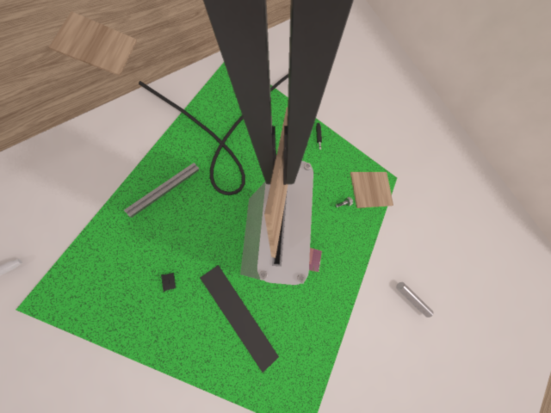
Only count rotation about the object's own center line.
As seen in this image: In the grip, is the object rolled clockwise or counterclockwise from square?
clockwise
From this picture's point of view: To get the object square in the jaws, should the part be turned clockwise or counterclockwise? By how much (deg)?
counterclockwise, 10°
